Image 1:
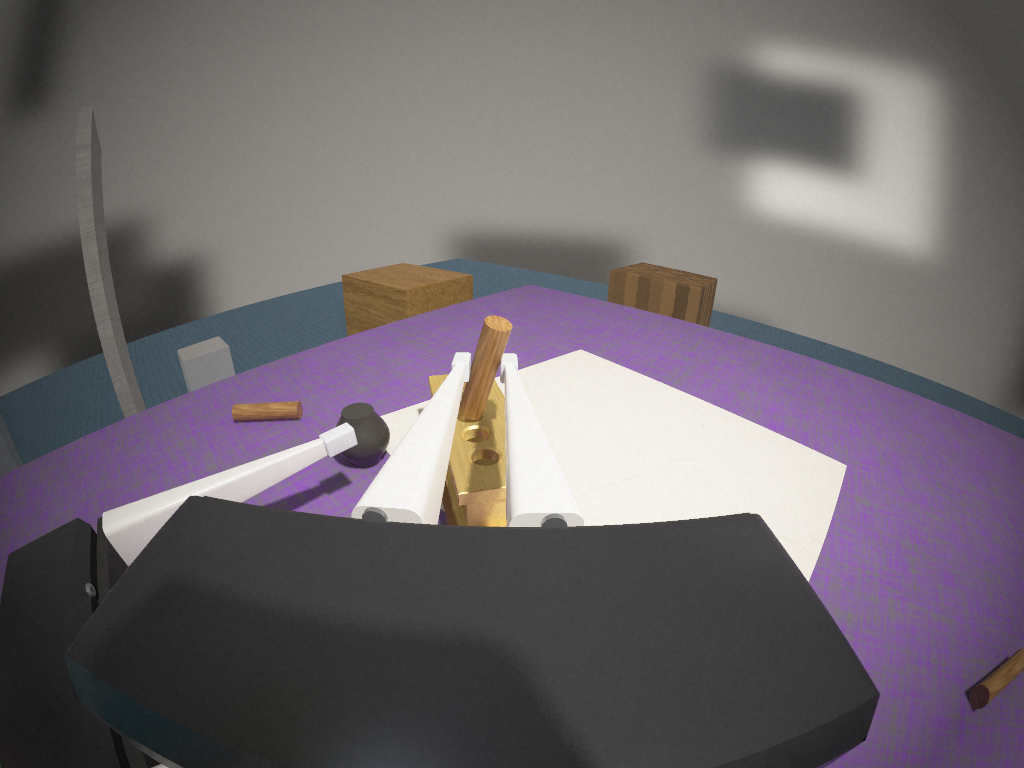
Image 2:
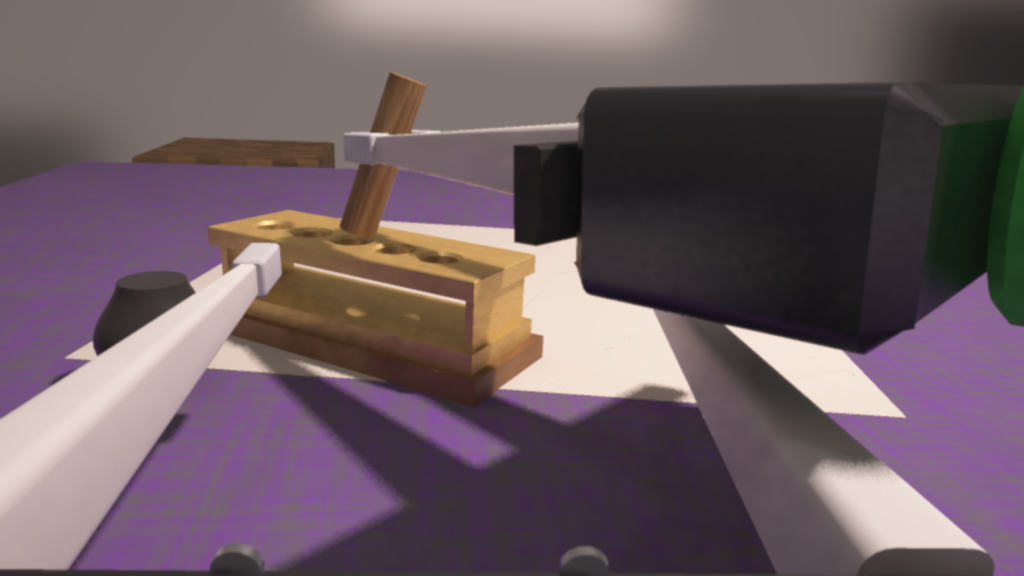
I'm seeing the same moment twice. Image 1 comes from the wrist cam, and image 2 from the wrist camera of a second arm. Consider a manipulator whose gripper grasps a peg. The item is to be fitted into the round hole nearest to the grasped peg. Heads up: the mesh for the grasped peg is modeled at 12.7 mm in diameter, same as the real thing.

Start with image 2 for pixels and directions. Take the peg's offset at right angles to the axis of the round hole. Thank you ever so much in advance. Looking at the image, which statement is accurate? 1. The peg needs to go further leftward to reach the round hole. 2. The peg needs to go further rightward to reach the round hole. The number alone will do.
1

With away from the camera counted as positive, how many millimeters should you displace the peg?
1.1 mm

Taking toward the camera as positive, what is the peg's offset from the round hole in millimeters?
1.1 mm

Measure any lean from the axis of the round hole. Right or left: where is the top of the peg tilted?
right

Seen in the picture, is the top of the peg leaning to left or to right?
right
